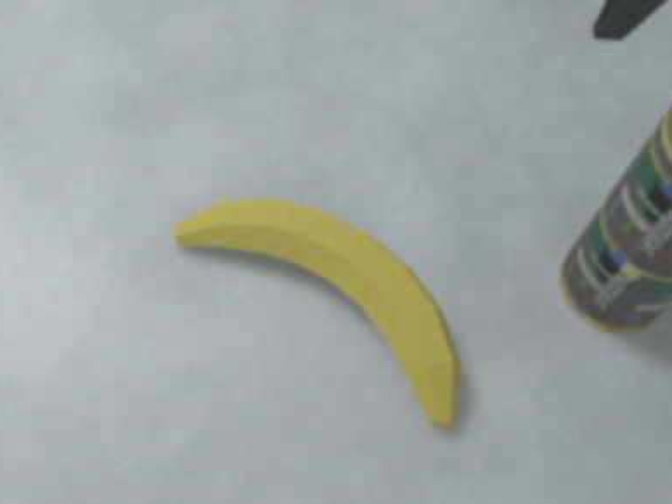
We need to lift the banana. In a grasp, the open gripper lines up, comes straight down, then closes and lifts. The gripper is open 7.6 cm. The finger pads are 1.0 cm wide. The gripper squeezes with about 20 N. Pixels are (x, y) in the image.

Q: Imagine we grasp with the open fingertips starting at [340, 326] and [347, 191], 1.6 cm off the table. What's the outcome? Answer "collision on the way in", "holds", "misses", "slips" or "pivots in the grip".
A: slips
